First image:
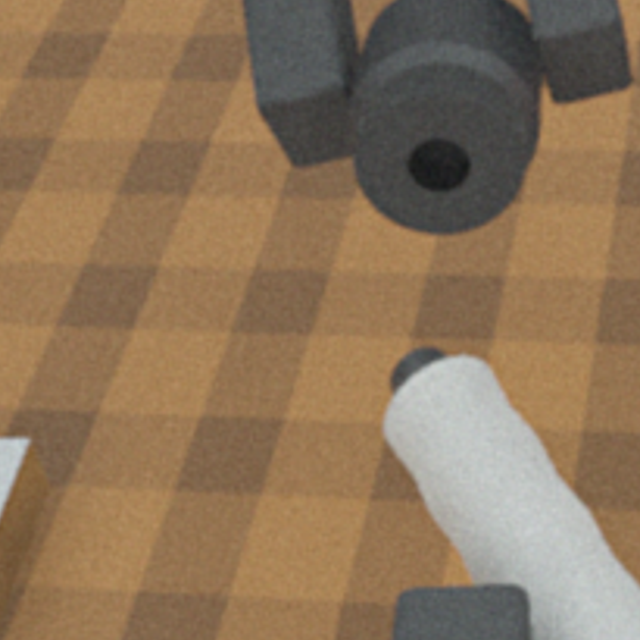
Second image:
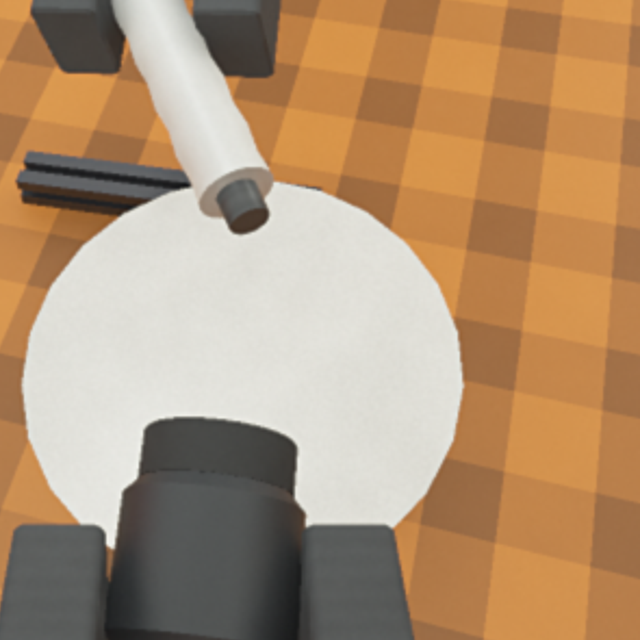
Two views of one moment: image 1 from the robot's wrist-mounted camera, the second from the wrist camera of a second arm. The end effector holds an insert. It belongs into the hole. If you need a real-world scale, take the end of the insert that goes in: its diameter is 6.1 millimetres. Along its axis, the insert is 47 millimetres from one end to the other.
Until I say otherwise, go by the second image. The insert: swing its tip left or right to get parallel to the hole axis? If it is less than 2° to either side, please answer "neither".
left

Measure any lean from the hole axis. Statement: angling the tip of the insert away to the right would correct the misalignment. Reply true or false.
false

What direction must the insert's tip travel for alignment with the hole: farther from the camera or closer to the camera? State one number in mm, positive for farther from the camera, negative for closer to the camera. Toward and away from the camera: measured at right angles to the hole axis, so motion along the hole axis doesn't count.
-3.7

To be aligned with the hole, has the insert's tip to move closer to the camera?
yes

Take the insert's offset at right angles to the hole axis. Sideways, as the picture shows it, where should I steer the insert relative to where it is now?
Further left

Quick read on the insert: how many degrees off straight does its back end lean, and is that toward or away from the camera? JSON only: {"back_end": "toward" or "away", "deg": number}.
{"back_end": "away", "deg": 12}

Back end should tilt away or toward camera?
toward

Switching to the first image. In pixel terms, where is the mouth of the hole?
[439, 165]

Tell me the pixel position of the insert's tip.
[417, 371]

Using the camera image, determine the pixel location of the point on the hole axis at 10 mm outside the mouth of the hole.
[432, 219]

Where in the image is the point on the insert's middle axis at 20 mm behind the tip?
[515, 522]

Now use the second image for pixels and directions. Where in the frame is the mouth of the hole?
[221, 436]

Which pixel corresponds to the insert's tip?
[250, 221]

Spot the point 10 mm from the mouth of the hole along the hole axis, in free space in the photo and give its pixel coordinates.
[229, 353]

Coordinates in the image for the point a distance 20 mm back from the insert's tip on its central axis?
[198, 111]

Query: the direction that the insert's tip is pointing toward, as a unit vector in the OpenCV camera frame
[0.35, 0.69, -0.64]

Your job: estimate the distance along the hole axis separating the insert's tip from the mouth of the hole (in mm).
29.0

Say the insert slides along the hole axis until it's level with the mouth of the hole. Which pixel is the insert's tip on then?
[227, 444]

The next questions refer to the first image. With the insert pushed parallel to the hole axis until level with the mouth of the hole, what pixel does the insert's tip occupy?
[440, 195]
